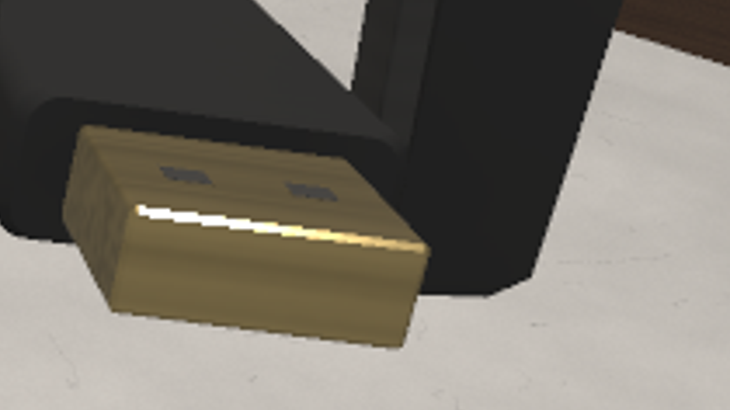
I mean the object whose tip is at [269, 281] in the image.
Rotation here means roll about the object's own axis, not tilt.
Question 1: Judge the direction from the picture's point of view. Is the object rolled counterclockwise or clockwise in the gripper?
Clockwise
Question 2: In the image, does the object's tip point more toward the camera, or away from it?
Toward
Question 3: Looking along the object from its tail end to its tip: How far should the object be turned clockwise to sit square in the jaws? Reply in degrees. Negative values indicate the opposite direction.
4
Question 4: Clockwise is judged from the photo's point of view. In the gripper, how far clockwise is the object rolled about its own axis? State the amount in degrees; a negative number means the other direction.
4
